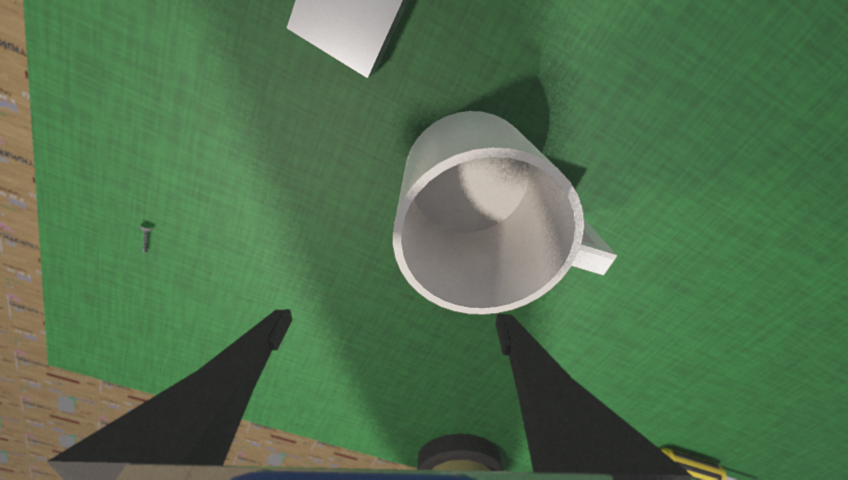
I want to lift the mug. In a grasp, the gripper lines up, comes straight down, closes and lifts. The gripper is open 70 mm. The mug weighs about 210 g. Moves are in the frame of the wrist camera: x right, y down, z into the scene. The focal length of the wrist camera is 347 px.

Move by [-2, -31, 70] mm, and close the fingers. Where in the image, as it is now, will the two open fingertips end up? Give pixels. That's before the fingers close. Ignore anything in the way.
[336, 229] and [465, 232]

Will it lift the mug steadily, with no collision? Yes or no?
Yes

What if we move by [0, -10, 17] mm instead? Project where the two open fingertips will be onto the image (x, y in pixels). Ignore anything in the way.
[308, 278] and [486, 282]

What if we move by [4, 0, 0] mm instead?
[303, 313] and [507, 318]
